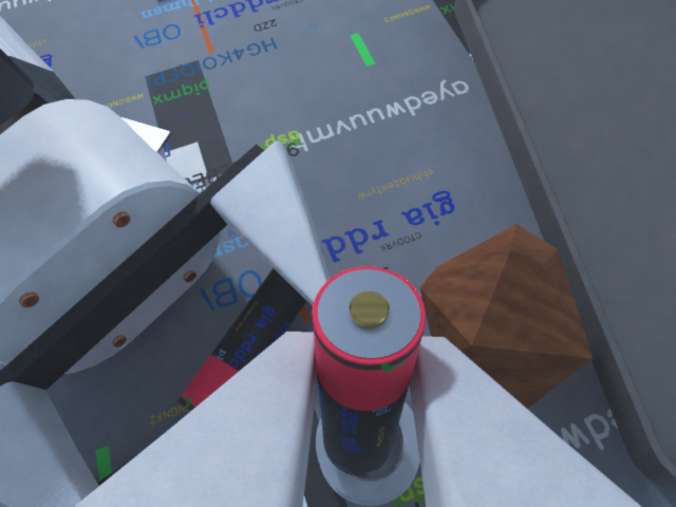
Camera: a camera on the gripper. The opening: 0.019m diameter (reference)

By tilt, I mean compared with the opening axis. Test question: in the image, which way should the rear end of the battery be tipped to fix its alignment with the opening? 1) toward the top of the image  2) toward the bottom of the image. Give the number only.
2

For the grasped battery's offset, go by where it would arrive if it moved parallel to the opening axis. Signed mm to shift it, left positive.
-2.9 mm

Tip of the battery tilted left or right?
Left

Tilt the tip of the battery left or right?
Right

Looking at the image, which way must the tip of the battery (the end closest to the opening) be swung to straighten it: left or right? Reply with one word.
right
